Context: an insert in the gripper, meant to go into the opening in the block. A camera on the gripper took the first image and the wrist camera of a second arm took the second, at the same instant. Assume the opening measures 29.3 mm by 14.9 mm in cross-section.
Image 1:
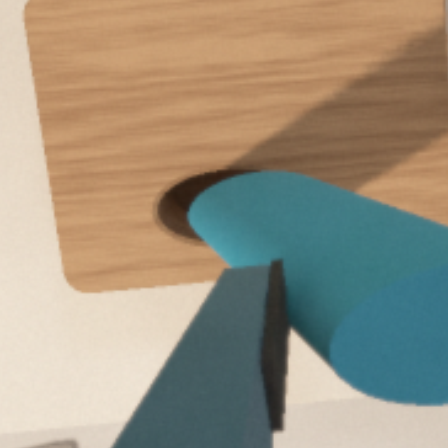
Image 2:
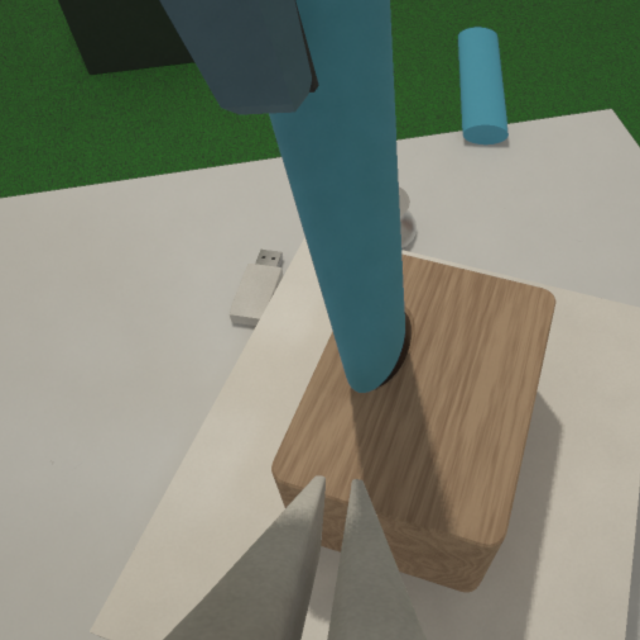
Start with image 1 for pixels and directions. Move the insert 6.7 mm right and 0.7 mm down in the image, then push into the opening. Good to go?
No. That move goes the wrong way. Tilt the insert's tail end 10° left, pivoting on its tip. Move the insert 6.7 mm left and 0.7 mm down in the image. Then guide it straight in.
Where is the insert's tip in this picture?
(261, 208)
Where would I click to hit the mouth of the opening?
(228, 206)
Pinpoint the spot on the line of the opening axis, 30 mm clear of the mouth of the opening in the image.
(223, 227)
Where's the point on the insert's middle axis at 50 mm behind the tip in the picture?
(321, 244)
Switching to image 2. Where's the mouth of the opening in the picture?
(382, 344)
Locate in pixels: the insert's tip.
(375, 343)
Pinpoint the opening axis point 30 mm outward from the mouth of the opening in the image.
(383, 272)
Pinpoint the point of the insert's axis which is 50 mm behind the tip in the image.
(357, 229)
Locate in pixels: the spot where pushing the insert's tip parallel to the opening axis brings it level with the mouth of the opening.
(375, 363)
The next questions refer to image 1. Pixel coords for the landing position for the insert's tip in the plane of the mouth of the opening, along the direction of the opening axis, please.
(261, 203)
